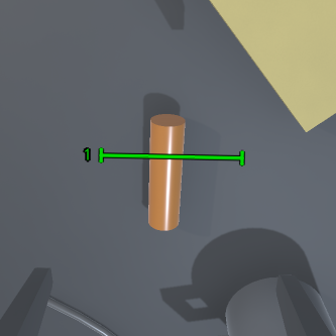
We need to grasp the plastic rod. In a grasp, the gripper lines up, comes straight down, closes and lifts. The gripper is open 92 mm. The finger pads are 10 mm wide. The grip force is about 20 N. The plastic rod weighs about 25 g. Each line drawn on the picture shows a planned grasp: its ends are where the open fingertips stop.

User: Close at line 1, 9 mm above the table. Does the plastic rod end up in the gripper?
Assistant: Yes
